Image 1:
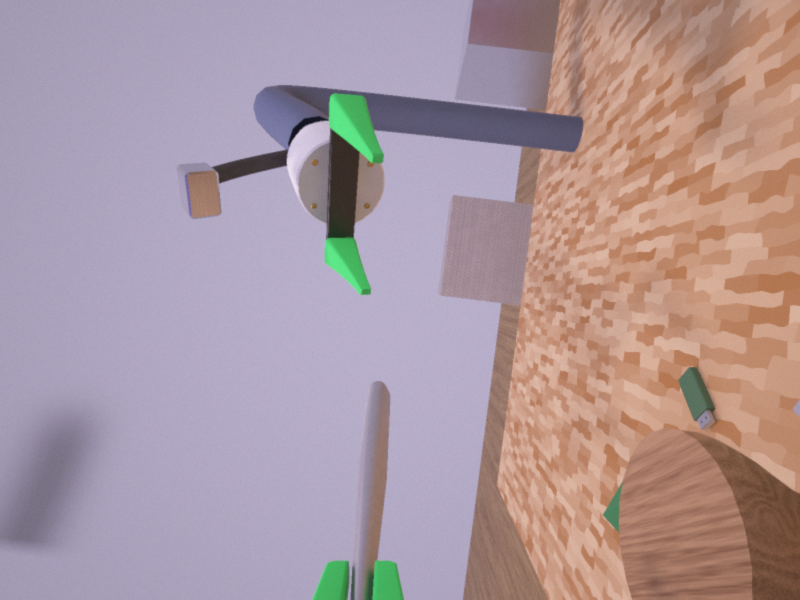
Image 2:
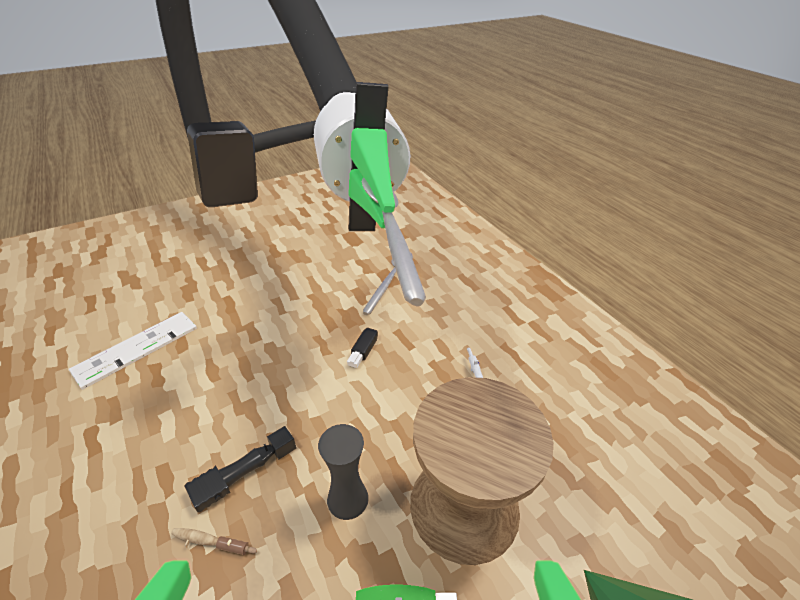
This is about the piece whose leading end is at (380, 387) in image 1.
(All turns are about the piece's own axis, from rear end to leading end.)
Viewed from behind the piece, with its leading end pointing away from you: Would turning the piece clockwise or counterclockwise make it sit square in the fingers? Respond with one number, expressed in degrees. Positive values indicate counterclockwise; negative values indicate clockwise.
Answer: -23
